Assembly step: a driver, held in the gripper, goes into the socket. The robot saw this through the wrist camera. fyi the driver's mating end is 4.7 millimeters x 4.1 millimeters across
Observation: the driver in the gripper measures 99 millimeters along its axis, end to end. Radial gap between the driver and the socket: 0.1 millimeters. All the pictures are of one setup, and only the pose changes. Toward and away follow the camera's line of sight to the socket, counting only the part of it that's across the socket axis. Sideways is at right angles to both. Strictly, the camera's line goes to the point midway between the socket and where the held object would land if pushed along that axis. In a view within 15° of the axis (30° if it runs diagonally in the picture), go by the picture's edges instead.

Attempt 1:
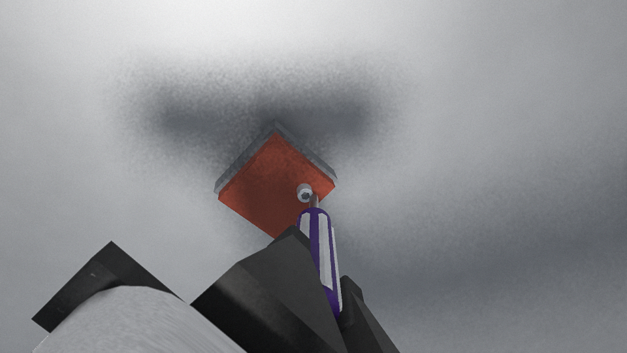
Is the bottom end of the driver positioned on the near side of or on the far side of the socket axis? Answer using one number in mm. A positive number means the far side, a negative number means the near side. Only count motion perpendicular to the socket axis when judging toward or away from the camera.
-2.0
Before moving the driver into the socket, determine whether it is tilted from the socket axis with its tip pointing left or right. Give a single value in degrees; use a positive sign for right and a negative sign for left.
5
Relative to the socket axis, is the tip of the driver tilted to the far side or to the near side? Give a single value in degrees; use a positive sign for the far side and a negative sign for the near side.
11
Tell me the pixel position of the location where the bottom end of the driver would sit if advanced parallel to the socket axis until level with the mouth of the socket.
[311, 190]
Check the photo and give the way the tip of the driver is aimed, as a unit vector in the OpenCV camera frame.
[0.00, -0.29, 0.96]

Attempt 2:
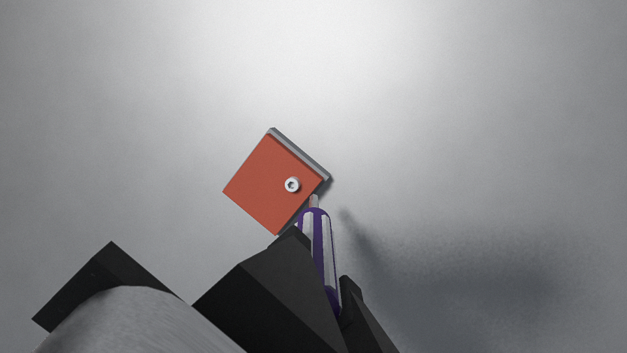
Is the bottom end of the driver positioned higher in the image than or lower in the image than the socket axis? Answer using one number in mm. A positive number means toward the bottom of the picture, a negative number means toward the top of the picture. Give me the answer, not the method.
0.7
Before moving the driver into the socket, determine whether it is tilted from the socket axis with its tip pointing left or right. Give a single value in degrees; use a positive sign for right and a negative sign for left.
-8
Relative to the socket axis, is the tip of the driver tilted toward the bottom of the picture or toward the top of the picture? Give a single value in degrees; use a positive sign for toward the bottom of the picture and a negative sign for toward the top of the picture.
-7
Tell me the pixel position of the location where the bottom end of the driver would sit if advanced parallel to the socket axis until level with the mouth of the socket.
[321, 187]
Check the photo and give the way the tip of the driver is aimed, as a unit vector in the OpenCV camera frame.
[0.00, -0.29, 0.96]

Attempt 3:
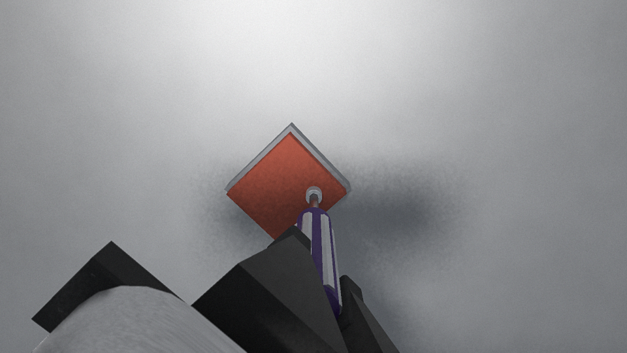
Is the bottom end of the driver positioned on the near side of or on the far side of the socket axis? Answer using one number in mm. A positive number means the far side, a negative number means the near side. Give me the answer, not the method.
0.0
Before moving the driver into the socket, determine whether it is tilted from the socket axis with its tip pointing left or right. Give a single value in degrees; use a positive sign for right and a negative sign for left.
0
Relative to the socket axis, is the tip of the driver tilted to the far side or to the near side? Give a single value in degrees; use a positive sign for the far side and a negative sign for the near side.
0
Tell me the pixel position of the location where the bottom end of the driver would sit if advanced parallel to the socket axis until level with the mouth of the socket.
[313, 197]
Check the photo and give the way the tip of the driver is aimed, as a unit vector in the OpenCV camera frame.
[0.00, -0.29, 0.96]

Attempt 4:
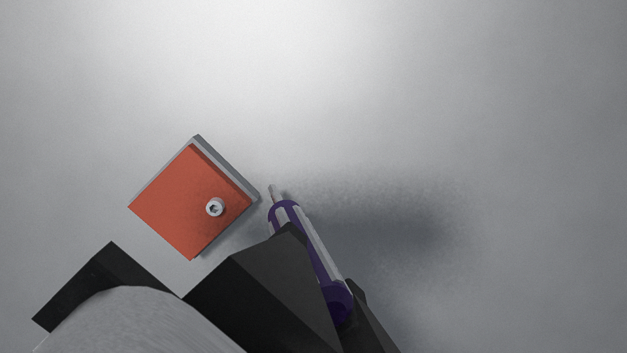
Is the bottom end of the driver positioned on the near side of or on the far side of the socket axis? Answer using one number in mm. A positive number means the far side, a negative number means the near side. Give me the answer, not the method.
-23.8
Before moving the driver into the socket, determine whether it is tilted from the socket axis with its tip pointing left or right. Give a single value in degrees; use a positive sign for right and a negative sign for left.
-14
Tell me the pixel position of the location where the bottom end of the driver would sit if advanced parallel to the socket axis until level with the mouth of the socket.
[272, 186]
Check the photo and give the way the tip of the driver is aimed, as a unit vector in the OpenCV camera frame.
[-0.26, -0.34, 0.90]
